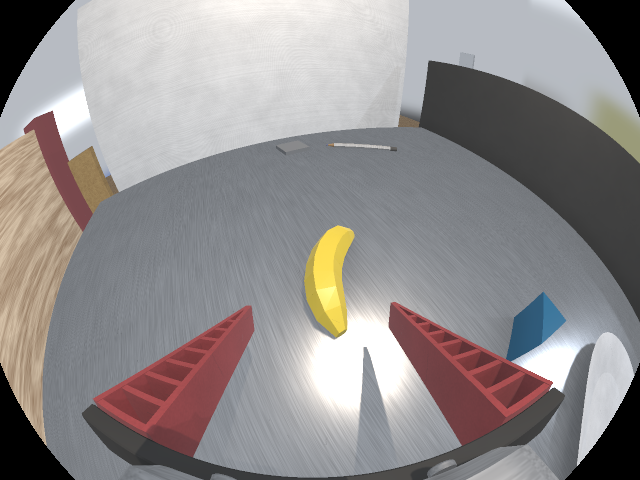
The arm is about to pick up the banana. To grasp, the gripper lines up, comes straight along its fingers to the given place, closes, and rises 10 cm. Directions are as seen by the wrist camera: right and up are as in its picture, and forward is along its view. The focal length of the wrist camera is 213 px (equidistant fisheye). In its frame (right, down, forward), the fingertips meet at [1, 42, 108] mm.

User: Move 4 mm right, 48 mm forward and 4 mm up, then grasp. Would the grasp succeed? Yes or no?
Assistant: Yes

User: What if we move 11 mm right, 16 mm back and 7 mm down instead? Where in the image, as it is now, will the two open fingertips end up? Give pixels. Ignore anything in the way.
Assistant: [266, 344] and [417, 335]

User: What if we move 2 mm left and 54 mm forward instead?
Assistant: [270, 294] and [365, 292]

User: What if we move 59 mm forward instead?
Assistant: [274, 292] and [366, 290]

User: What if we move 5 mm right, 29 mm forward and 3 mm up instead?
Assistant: [272, 299] and [383, 296]
